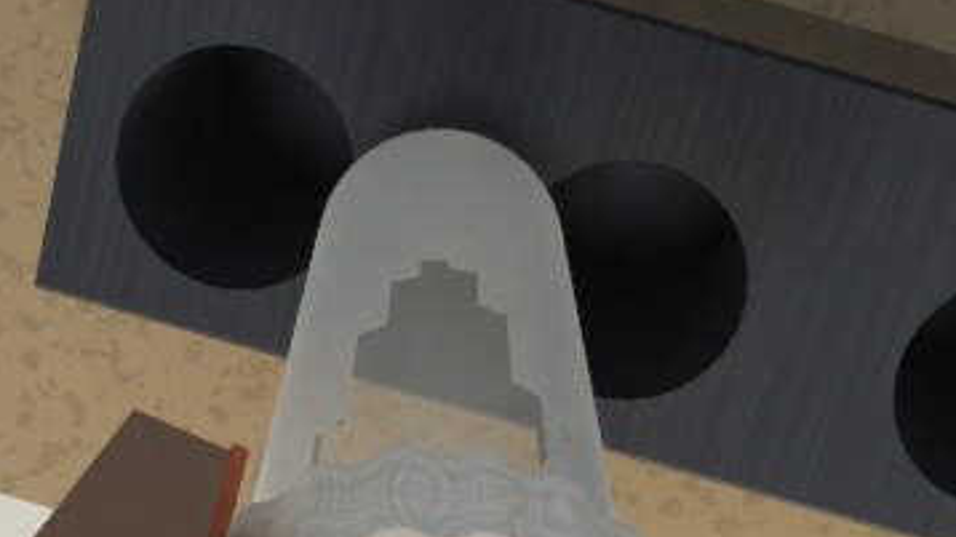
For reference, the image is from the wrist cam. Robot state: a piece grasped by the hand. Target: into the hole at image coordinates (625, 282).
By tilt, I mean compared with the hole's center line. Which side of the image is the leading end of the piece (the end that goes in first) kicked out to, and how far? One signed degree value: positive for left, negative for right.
6°
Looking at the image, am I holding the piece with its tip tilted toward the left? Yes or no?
Yes
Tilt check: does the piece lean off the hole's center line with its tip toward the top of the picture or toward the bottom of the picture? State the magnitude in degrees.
up, 2°
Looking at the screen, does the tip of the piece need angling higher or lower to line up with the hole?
Lower
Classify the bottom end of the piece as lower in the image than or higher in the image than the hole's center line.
higher
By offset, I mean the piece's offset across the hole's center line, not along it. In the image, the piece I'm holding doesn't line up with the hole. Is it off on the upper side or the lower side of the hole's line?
upper
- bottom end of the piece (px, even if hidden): (440, 250)
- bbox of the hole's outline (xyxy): [505, 160, 748, 399]
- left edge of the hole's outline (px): (504, 279)
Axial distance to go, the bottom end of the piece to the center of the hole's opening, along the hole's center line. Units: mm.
Hard to tell from nearly end-on: probably 5 to 30 mm. A look from the side would help.
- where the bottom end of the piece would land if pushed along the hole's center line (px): (449, 233)
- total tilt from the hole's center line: 6°
